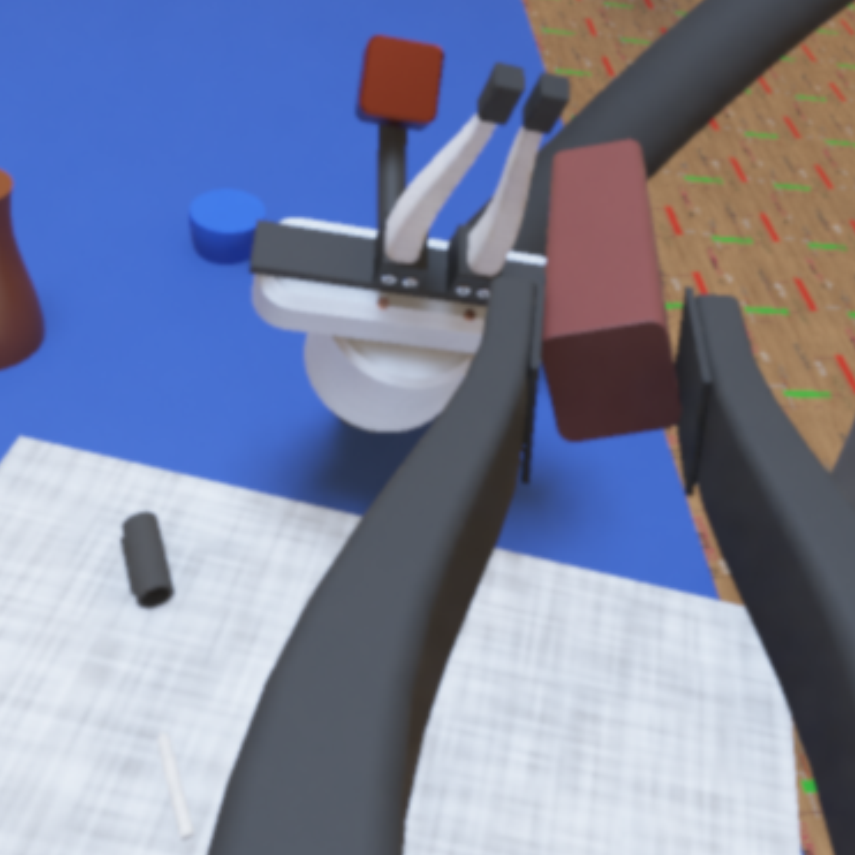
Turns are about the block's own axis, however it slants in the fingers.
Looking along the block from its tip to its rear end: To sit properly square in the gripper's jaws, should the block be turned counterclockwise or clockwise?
Counterclockwise
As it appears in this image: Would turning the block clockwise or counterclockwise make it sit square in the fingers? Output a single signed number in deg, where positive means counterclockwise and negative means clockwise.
-16
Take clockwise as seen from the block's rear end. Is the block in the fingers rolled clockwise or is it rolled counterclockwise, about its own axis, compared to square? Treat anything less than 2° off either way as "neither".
Counterclockwise
